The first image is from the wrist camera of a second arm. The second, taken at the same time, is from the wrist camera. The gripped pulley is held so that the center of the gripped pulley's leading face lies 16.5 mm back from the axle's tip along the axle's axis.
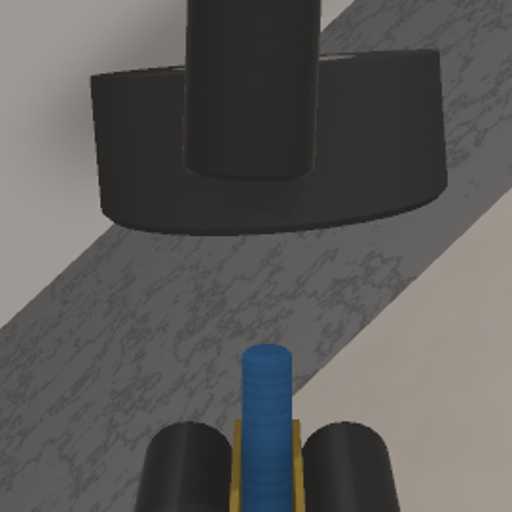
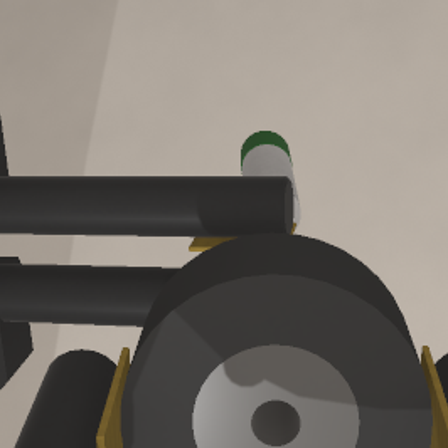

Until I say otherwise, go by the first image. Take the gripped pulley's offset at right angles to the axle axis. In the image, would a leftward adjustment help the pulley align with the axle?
Yes

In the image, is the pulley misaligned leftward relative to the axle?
No

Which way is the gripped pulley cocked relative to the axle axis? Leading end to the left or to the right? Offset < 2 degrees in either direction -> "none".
right

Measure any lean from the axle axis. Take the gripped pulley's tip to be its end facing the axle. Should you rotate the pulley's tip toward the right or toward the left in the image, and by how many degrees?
Toward the left, 4°

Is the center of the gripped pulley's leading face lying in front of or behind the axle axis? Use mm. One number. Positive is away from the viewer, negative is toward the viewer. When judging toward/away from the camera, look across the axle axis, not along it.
-2

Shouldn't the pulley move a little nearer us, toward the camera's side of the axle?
No

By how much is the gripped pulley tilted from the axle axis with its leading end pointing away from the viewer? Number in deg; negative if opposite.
2

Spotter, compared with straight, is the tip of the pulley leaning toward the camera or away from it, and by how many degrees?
Away from the camera, 2°
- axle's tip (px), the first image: (266, 349)
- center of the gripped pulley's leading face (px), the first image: (274, 199)
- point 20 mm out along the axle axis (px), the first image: (266, 164)
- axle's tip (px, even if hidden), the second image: (281, 293)
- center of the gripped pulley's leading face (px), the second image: (275, 361)
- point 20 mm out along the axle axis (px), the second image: (290, 369)
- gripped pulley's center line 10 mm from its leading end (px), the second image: (275, 402)
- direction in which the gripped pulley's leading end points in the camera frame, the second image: [0.02, -0.13, 0.99]
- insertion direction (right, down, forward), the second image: [-0.03, -0.20, 0.98]
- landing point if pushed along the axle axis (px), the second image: (269, 300)
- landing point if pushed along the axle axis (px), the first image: (275, 354)
